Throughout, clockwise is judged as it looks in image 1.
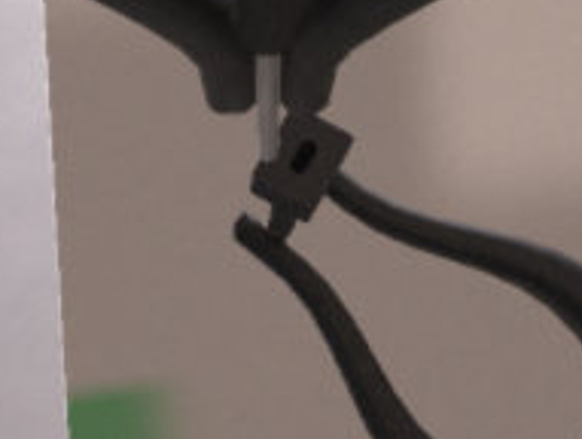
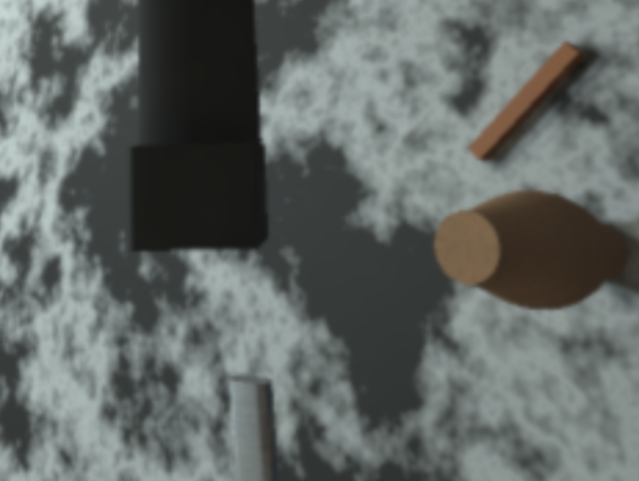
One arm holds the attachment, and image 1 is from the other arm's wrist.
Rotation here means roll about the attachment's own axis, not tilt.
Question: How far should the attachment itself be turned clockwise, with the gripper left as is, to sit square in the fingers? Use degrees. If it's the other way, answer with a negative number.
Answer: 10
